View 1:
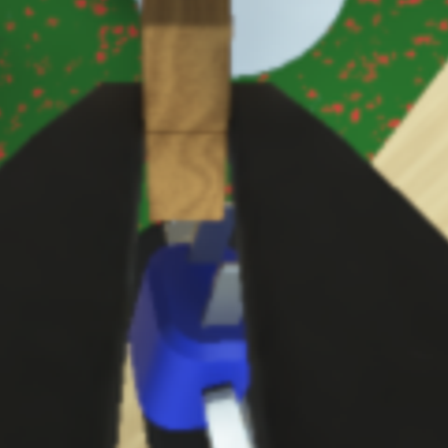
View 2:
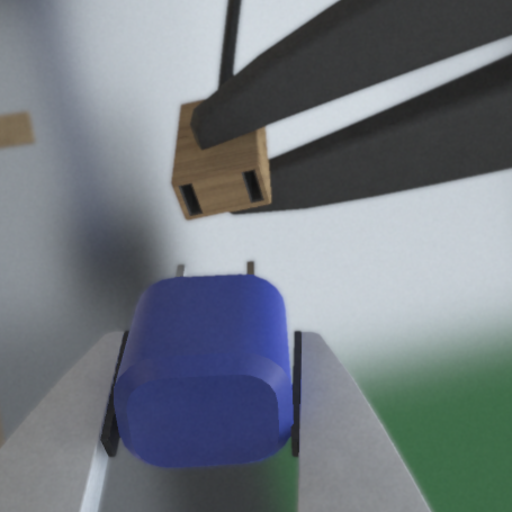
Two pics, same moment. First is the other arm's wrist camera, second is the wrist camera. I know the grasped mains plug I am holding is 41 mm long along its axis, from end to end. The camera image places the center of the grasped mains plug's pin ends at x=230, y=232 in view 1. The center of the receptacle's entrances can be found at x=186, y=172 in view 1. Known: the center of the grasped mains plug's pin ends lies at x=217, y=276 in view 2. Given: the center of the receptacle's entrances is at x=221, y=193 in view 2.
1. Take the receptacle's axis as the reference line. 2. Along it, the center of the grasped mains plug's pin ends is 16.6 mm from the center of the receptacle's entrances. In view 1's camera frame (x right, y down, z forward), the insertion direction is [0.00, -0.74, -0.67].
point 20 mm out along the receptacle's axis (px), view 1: x=186, y=259
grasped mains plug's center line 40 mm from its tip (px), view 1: x=182, y=369
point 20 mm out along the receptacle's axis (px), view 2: x=220, y=256
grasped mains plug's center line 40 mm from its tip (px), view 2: x=205, y=416
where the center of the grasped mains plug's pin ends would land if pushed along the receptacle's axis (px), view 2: x=218, y=223
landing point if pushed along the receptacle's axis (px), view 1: x=234, y=159
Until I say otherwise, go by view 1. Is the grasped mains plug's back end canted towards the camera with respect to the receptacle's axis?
yes
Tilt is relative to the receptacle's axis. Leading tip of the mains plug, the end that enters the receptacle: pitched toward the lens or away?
Away
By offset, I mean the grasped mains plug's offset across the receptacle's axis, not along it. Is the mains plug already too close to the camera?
No
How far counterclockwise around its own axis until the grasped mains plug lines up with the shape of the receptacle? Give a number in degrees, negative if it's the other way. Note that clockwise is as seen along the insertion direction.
11.4
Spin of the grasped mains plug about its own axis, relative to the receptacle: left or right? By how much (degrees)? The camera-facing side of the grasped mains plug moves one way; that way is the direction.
right, 11.4°
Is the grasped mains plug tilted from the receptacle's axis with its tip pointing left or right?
right
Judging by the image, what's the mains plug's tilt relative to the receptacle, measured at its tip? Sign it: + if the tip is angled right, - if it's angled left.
11.3°
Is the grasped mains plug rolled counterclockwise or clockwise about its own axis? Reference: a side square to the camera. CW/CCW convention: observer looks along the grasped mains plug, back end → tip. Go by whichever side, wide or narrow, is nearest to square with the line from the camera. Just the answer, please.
clockwise
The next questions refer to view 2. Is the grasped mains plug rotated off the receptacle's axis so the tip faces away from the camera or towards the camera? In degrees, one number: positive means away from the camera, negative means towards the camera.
11.4
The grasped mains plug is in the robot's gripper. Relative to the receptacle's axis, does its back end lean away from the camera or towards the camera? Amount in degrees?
towards, 11.4°
